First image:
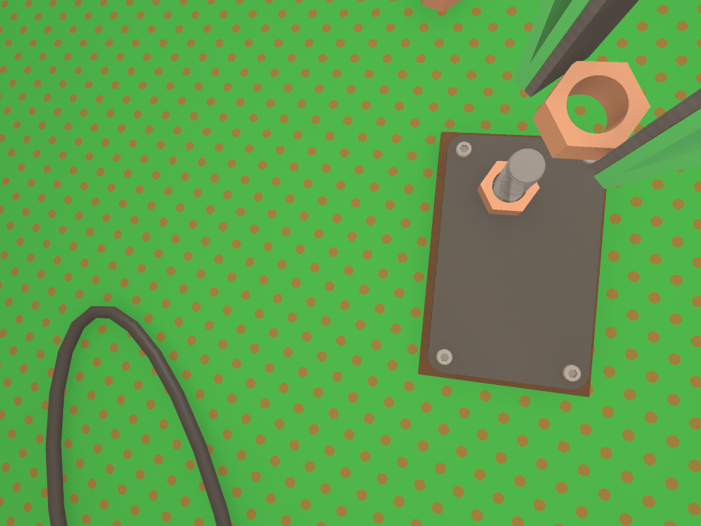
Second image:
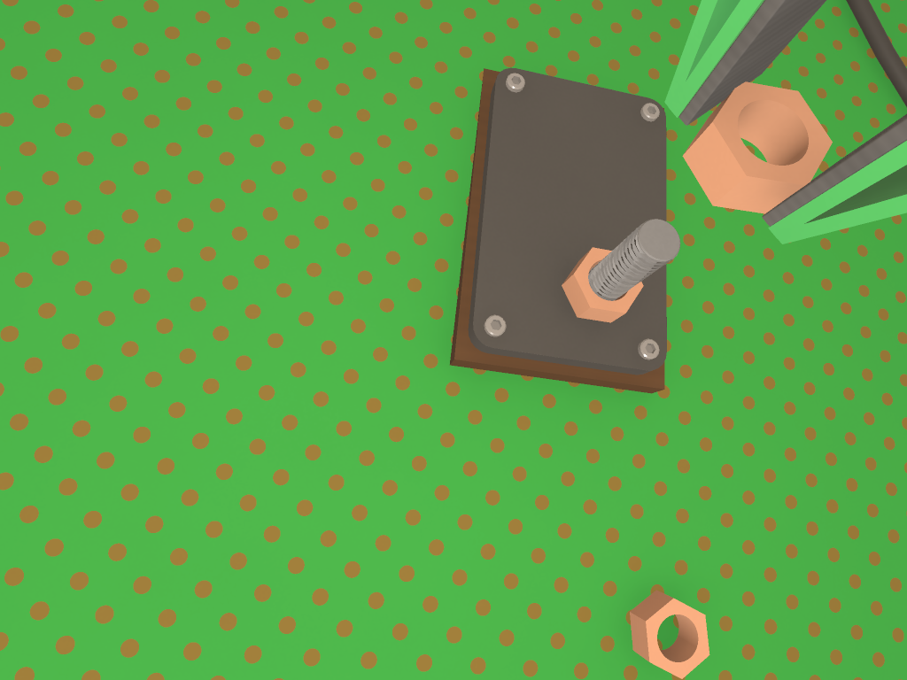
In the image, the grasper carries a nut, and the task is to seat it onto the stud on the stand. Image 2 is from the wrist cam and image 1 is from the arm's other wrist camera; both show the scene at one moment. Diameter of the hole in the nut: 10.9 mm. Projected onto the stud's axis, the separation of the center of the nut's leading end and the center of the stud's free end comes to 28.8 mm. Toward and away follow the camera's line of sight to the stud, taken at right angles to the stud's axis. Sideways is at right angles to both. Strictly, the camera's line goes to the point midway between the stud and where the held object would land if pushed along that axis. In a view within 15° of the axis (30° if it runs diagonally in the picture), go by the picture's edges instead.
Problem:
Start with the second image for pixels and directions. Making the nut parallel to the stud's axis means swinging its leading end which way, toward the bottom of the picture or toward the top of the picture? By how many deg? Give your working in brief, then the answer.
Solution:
Leading end at (737, 165)
10 mm back along its center line: (780, 125)
If it were straight, that would be at (783, 127)
The difference has a component of 3.5 px toward the top of the picture
At about 7.13 px/mm, that's 3.5 / 7.13 = 0.5 mm
Its rear end leans asin(0.5 / 10) = 3° that way, so its leading end points toward the bottom of the picture
So: 3° up
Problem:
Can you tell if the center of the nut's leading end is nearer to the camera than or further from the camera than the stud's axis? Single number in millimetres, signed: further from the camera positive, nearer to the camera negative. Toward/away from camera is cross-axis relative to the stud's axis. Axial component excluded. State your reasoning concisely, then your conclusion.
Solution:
The second image: leading end at (737, 165), stud at (660, 239)
The first image: leading end at (578, 120), stud at (527, 165)
Let g be the gap along the axis, d the offset away from the second image's camera, and s the offset downward in the second image
s ≈ -1.5 mm
In the second image it looks 15.5 mm out along the axis: 0.63 g + 0.78 d + 0.01 s = 15.5
In the first image it looks 12.5 mm out along the axis: 0.33 g - 0.93 d + 0.16 s = 12.5
Solving: g = 28.9 mm, d = -3.4 mm
So: -3.4
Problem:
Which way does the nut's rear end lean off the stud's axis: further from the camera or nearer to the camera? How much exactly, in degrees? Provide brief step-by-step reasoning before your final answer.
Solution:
If it were straight, the nut would be seen about 48° from end-on
It's seen about 46° from end-on
Its rear end leans 48 - 46 = 2° nearer to the camera, so its leading end points further from the camera
So: 2° nearer
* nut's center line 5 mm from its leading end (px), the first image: (589, 111)
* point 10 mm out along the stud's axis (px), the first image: (536, 154)
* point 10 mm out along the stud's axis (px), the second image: (687, 216)
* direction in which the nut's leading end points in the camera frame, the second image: [-0.13, 0.27, 0.95]
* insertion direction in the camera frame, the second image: [-0.18, 0.25, 0.95]
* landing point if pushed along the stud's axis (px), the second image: (644, 242)
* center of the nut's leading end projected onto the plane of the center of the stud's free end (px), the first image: (540, 161)
